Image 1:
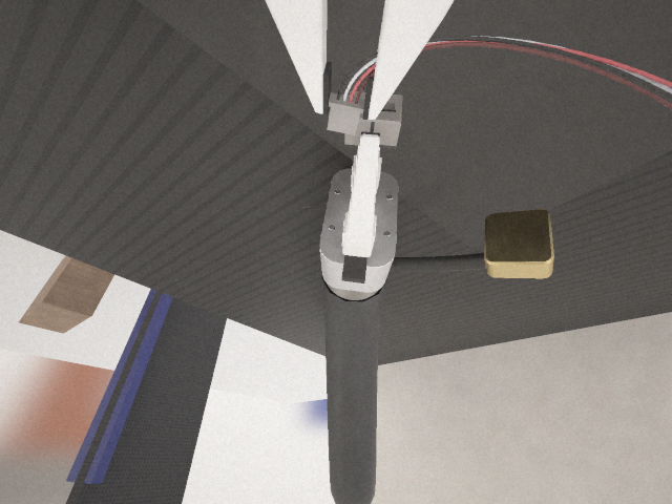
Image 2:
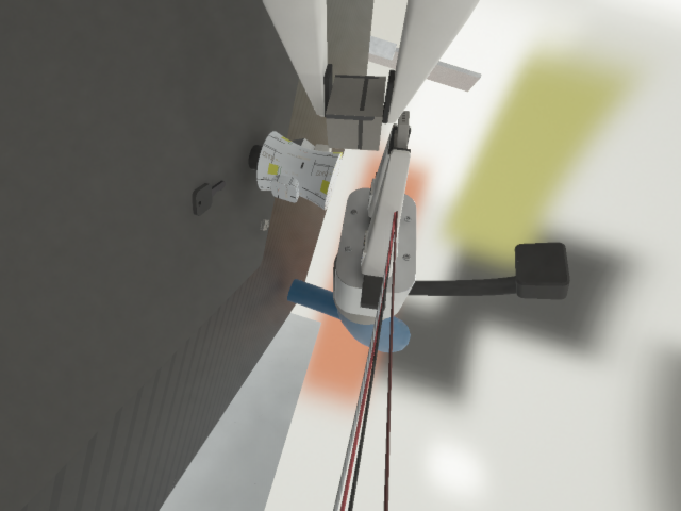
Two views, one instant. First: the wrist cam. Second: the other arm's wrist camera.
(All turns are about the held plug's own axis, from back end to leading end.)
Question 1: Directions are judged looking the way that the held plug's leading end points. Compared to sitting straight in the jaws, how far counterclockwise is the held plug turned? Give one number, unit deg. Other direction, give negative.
0

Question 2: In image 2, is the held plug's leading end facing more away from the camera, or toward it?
Toward
